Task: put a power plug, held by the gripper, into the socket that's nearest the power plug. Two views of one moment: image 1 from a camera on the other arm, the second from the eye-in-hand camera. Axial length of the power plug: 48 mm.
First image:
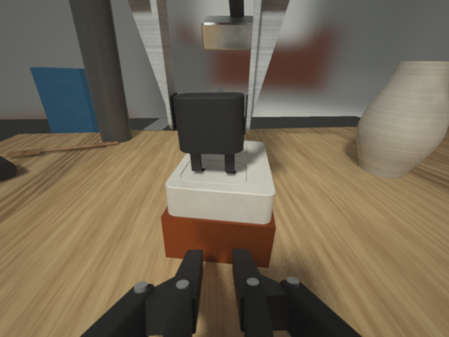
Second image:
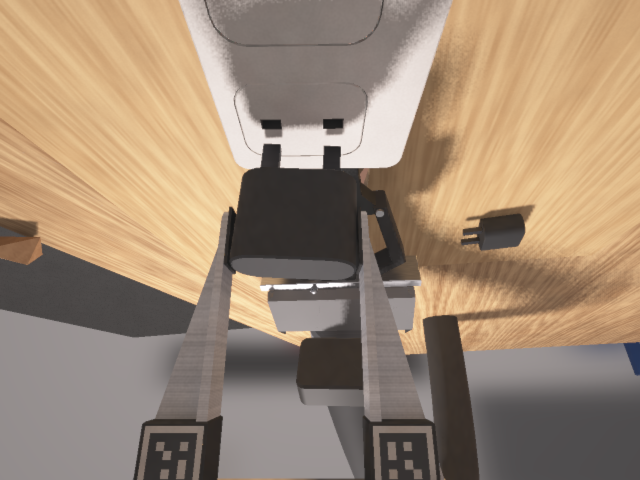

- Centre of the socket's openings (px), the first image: x=215, y=170
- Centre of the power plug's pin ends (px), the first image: x=213, y=170
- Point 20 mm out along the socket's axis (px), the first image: x=215, y=143
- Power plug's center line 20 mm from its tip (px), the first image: x=211, y=141
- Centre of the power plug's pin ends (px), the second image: x=302, y=147
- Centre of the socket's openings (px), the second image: x=302, y=124
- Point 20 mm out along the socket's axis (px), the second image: x=301, y=170
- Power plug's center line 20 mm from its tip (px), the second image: x=298, y=194
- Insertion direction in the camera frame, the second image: [-0.02, -0.90, 0.43]
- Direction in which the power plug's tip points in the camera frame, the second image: [0.04, -0.92, 0.40]
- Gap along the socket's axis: 4 mm
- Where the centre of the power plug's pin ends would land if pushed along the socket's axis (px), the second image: x=302, y=139
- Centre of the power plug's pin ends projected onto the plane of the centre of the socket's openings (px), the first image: x=213, y=175

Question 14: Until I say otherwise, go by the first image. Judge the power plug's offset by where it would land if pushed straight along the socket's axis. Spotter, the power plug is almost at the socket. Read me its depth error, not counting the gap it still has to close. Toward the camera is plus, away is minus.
+8 mm

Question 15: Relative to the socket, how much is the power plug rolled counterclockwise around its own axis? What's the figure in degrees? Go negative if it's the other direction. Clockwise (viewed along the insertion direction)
0

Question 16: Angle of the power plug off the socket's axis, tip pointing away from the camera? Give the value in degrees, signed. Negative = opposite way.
+1

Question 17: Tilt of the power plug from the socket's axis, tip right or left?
Right
